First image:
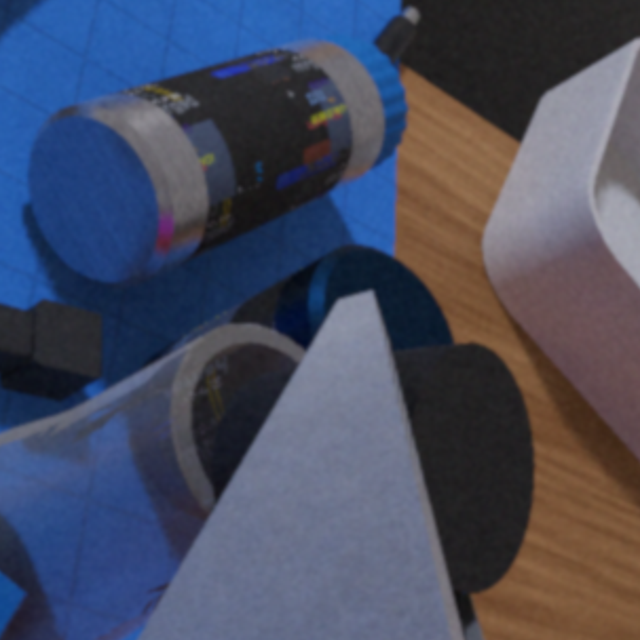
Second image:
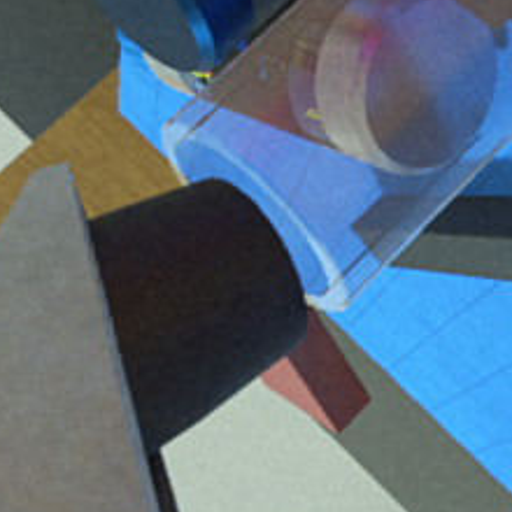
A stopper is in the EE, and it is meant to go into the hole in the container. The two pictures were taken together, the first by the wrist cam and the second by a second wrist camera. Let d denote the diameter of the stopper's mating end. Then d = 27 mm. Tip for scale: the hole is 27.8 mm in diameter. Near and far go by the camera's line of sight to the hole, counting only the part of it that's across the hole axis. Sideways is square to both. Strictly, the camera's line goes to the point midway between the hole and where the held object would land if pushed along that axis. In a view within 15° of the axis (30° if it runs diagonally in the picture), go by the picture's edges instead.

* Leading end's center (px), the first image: (273, 465)
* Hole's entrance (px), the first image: (272, 436)
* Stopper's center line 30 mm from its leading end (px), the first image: (474, 465)
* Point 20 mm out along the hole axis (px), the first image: (374, 388)
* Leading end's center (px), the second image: (246, 264)
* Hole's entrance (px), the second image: (249, 218)
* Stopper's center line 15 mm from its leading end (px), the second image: (146, 318)
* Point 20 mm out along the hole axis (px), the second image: (141, 323)
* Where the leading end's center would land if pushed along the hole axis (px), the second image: (283, 227)
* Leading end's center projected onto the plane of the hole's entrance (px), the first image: (239, 481)
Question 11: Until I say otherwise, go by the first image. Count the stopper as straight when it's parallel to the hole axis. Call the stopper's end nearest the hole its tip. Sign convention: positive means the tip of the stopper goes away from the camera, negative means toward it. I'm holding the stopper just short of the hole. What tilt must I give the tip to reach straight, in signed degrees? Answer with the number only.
2
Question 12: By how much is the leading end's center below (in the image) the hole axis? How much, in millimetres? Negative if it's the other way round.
3.5
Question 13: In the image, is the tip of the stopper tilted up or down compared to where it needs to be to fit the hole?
up
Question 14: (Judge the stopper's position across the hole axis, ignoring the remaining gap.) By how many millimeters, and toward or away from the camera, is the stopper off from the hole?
8.8 mm toward the camera.
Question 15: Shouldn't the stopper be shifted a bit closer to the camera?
No
